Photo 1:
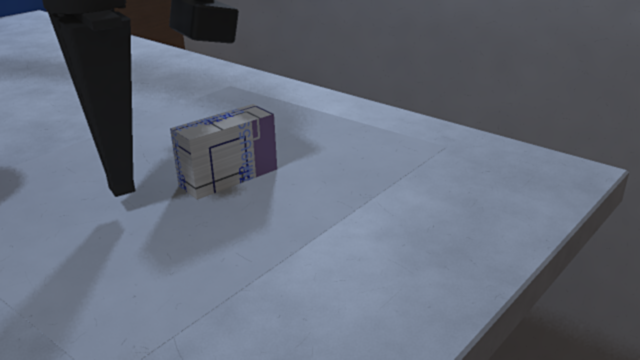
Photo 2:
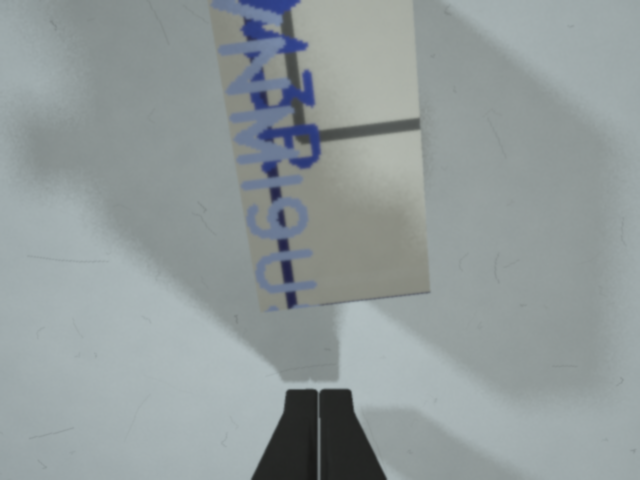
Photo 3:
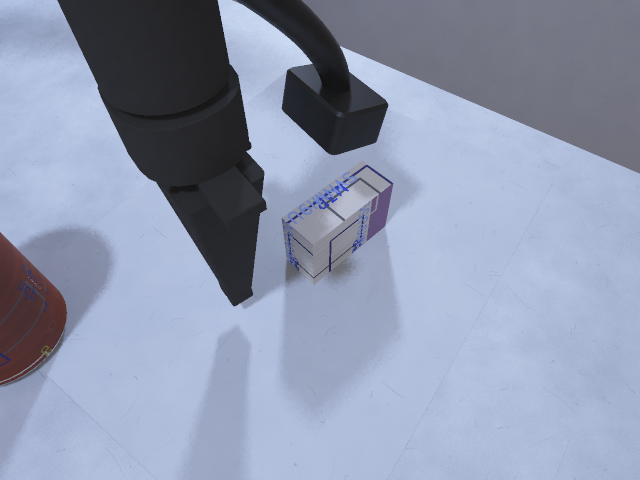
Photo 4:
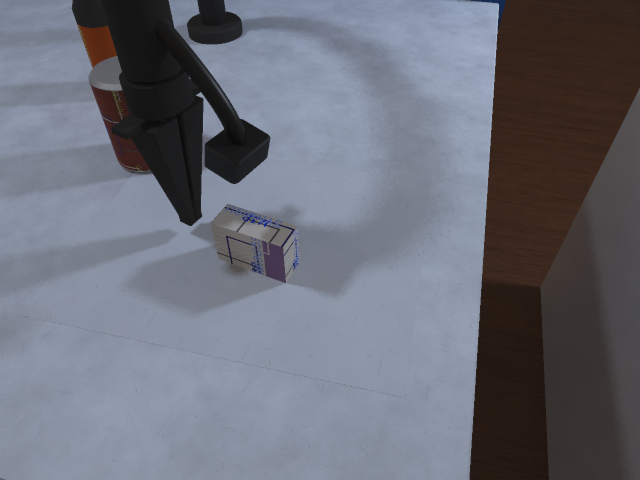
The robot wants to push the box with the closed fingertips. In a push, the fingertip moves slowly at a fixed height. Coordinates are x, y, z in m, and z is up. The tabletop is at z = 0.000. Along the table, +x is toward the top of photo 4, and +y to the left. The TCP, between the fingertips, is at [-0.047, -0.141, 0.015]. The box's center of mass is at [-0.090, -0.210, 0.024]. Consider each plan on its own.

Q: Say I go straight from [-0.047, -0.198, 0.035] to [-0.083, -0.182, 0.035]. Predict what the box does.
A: It slides, and turns counterclockwise by about 35° (seen from above).

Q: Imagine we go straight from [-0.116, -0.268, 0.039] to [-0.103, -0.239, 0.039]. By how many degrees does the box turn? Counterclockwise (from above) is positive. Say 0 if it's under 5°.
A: 0
